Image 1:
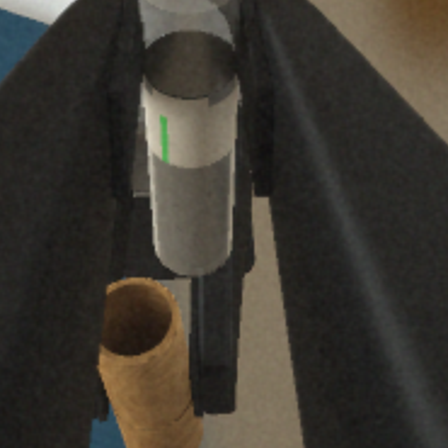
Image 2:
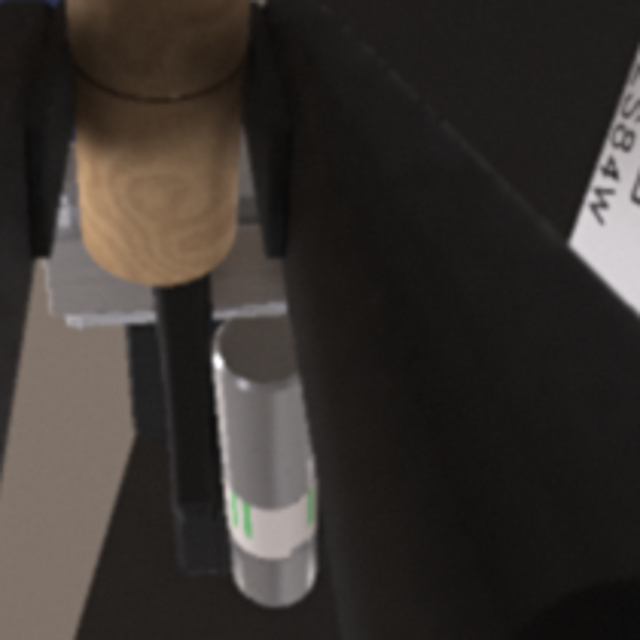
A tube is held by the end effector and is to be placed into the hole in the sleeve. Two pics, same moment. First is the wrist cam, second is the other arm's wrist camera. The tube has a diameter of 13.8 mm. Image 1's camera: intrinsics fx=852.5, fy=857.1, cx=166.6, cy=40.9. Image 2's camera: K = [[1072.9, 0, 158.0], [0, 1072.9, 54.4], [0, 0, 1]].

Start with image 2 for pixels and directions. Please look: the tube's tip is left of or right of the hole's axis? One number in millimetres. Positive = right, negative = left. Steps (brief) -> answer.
Tip at (263, 344), hole at (158, 226)
Gap along the axis ≈ 21.8 mm
Pushed straight in, it lands at (274, 232)
Its miss has a component of 116.3 px right
Scale that way ≈ 8.23 px/mm
Offset = 116.3 / 8.23 = 14.1 mm
So: 14.1

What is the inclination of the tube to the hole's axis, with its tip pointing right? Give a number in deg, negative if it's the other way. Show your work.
Tip at (263, 344)
50 mm back along its center line: (272, 534)
If it were straight, that would be at (245, 534)
The difference has a component of 27.4 px right
At about 6.18 px/mm, that's 27.4 / 6.18 = 4.4 mm
Its back end leans asin(4.4 / 50) = 5° that way, so its tip points left
So: -5
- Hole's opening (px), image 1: (132, 318)
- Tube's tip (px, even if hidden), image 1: (193, 245)
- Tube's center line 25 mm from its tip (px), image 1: (191, 153)
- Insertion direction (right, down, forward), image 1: [0.12, 0.74, 0.67]
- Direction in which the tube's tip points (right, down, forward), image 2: [-0.09, -0.78, -0.61]
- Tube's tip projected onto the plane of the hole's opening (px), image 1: (203, 310)

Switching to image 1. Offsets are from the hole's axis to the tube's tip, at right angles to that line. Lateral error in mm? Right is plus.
14.0 mm

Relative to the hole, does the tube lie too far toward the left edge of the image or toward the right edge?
It lies too far toward the right edge.
